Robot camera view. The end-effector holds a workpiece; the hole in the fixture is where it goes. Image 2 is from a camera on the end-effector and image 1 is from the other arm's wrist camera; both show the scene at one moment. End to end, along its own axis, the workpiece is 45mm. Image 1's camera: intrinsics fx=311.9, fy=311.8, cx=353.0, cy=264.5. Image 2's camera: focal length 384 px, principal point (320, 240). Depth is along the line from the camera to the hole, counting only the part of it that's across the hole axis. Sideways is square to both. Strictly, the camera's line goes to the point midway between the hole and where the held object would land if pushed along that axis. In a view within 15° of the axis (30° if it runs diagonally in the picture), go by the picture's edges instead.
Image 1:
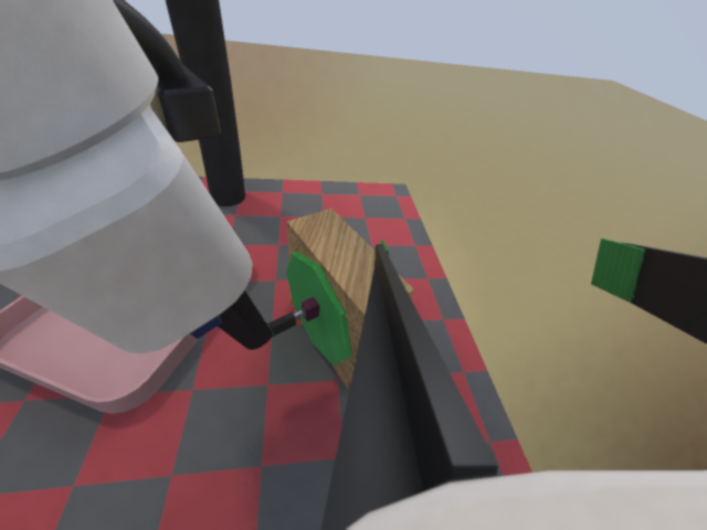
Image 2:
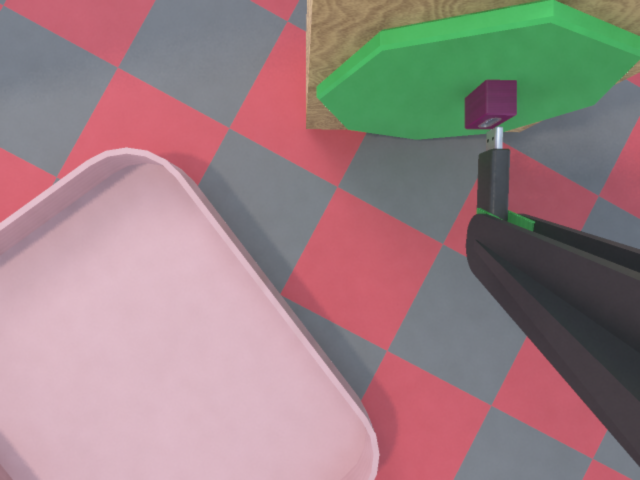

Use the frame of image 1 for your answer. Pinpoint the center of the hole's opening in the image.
(304, 312)
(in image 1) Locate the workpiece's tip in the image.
(302, 314)
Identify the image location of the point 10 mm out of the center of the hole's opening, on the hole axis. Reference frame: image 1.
(292, 317)
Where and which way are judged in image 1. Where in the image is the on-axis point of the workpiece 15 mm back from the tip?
(284, 323)
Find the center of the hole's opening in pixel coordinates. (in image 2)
(489, 122)
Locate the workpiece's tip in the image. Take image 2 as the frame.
(494, 129)
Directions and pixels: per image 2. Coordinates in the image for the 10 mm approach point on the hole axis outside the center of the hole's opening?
(489, 153)
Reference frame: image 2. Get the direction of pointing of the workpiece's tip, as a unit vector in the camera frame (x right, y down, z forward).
[0.01, -1.00, -0.06]
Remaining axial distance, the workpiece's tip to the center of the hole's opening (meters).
0.002 m
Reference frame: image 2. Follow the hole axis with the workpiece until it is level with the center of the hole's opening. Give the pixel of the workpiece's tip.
(494, 122)
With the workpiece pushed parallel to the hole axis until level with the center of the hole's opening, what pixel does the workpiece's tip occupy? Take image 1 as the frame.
(305, 312)
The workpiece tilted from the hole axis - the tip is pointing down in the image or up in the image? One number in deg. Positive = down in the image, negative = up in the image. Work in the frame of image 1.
-2
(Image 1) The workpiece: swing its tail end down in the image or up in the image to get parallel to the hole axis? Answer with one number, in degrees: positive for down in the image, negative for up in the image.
-2
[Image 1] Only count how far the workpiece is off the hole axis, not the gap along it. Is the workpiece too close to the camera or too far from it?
Too close
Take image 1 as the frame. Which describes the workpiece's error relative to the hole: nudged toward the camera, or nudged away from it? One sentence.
It's nudged toward the camera.
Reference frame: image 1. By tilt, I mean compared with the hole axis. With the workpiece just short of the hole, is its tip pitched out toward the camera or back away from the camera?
Out toward the camera
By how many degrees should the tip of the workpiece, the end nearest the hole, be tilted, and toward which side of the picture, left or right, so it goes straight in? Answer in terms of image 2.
2° to the left
